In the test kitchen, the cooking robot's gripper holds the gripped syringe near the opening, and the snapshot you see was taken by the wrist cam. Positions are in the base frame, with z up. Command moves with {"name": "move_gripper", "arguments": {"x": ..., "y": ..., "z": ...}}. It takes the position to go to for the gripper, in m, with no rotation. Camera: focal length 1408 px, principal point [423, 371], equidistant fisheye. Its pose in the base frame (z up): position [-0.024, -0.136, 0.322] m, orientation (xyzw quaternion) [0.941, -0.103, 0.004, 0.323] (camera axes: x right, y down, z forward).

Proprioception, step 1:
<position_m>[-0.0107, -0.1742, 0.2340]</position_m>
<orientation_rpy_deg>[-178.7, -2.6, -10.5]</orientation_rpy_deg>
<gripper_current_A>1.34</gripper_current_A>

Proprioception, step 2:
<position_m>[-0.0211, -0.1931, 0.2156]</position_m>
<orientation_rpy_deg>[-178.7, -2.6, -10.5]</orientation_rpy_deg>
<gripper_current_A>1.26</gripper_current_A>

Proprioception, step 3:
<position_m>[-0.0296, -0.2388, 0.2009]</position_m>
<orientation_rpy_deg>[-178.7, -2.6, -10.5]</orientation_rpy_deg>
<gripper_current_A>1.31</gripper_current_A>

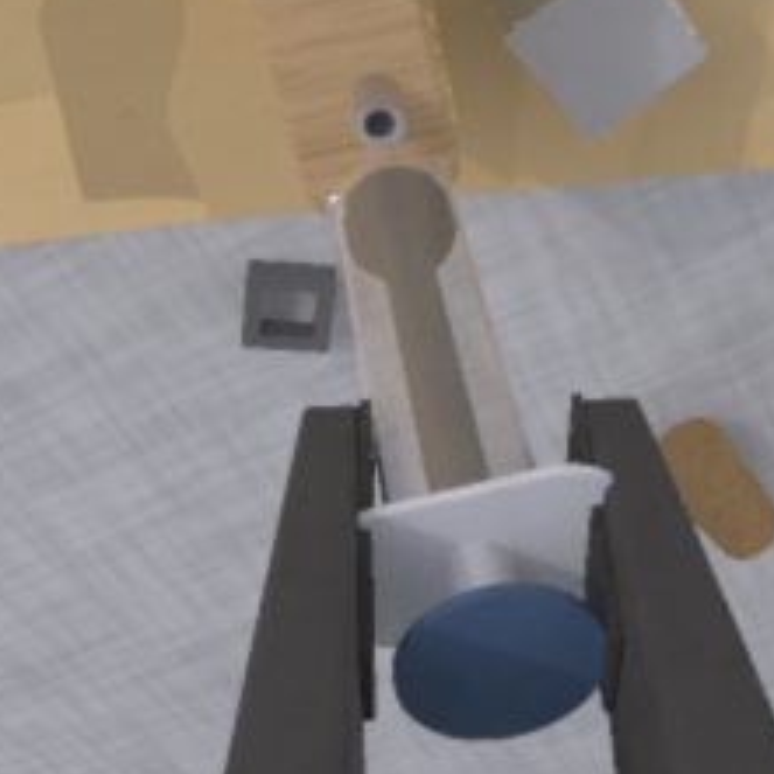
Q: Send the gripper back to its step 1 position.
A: {"name": "move_gripper", "arguments": {"x": -0.0107, "y": -0.1742, "z": 0.2340}}

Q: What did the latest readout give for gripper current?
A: 1.31 A

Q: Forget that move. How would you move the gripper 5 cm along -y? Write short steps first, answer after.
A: Now at [-0.0296, -0.2388, 0.2009]
Move by [0.0000, -0.0500, 0.0000]
x: -0.0296 + 0.0000 = -0.0296
y: -0.2388 - 0.0500 = -0.2888
z: 0.2009 + 0.0000 = 0.2009
Answer: {"name": "move_gripper", "arguments": {"x": -0.0296, "y": -0.2888, "z": 0.2009}}
